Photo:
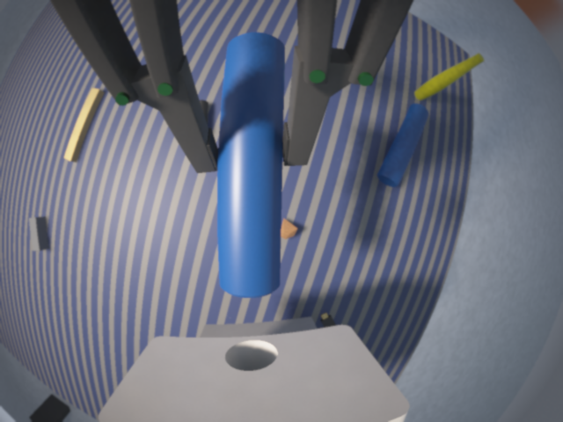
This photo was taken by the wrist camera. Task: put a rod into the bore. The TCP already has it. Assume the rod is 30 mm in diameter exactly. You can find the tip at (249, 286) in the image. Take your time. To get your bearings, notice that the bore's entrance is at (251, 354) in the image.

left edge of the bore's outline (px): (224, 356)
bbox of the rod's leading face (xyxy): [223, 276, 275, 298]
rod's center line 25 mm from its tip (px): (249, 237)
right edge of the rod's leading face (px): (275, 285)
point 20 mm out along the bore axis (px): (246, 326)
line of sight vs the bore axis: 52.9°
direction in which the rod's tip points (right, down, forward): [-0.02, 1.00, 0.10]
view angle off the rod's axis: 65.8°
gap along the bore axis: 44.8 mm
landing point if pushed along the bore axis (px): (259, 356)
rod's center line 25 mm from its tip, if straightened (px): (244, 237)

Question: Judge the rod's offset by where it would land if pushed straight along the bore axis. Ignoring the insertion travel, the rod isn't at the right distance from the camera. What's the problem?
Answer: It's too close to the camera.

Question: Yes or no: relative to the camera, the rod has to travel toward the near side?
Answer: No

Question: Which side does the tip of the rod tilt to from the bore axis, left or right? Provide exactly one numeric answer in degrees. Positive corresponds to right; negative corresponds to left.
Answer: -4.6

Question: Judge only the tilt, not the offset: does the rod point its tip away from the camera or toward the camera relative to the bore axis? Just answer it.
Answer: away
